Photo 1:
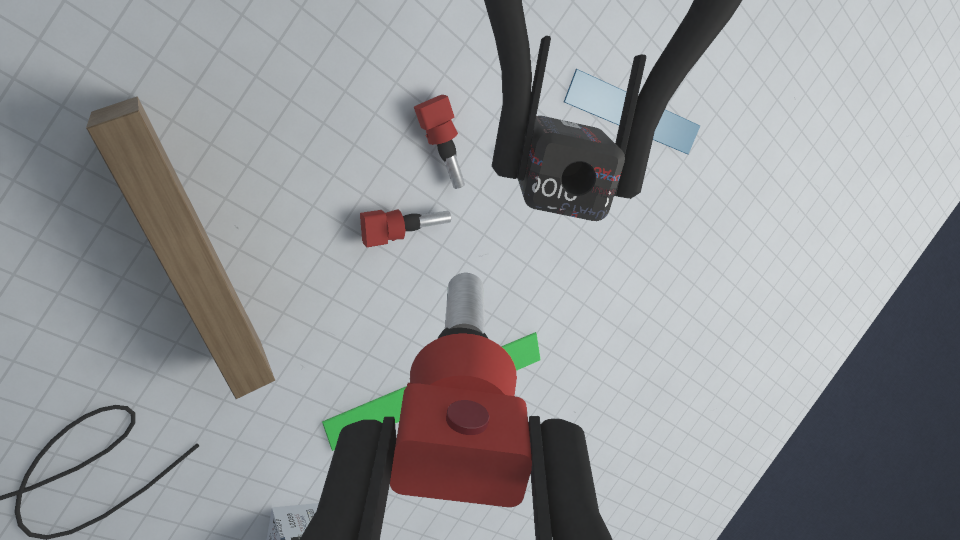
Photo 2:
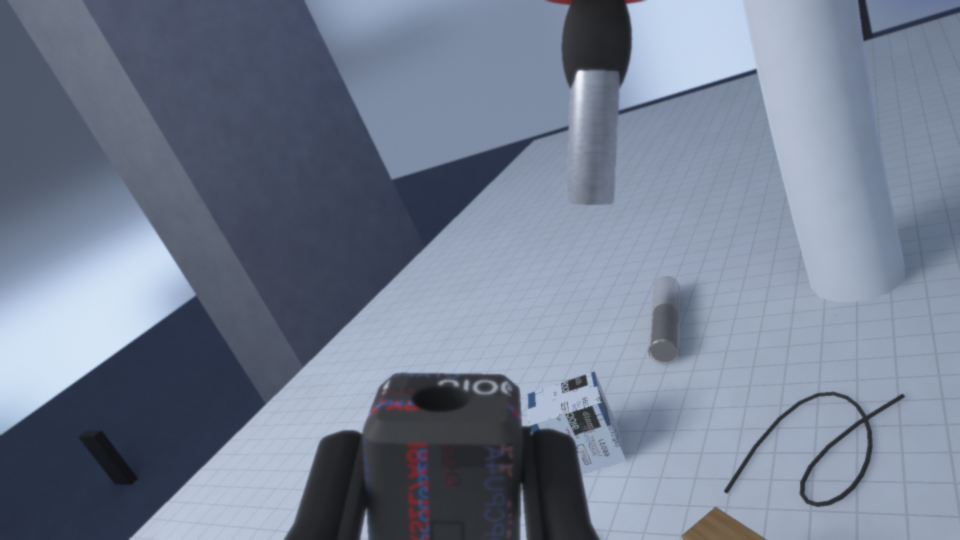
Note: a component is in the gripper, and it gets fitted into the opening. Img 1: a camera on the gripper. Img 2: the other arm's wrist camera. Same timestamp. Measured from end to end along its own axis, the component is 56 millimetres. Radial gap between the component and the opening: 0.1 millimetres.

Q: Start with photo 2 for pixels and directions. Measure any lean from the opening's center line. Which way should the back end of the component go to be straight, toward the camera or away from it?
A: Toward the camera, by 5°.
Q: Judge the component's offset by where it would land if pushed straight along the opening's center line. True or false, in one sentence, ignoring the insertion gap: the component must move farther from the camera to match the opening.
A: False, it must not move farther from the camera.
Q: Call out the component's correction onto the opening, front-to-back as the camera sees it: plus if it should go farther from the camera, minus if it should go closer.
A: -24 mm
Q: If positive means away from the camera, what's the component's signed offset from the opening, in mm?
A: +24 mm
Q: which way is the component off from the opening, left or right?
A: right
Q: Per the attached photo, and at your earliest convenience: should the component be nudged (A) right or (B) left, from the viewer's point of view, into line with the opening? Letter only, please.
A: B
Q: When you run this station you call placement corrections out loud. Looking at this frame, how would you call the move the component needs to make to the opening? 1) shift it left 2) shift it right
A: 1
